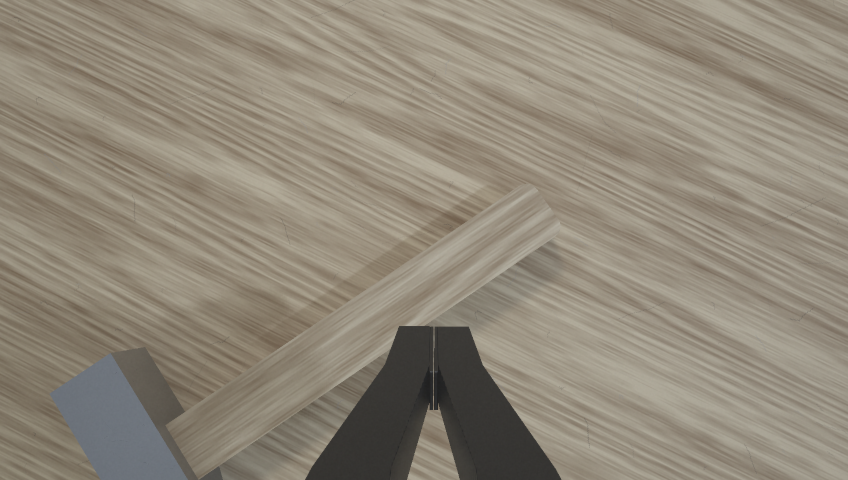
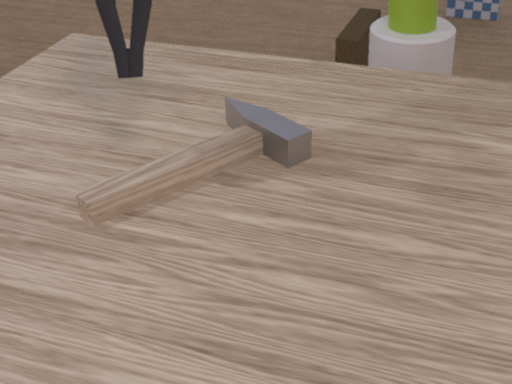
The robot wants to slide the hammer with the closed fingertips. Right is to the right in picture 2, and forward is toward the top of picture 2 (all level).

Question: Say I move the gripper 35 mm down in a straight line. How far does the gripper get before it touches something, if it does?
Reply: All the way
